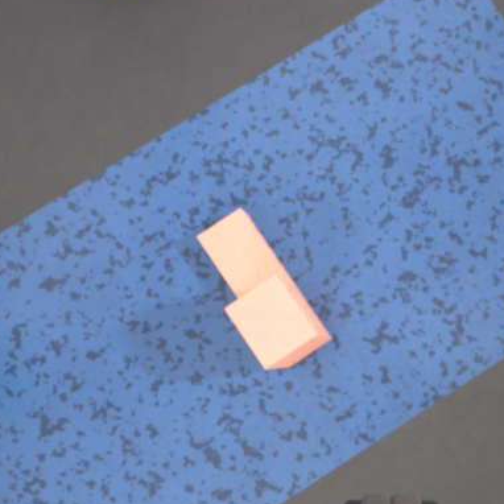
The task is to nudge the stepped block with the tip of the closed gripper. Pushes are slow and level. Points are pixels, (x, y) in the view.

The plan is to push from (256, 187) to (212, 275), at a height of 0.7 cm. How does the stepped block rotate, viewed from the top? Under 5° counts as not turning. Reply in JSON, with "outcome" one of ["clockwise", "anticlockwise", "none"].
{"outcome": "anticlockwise"}
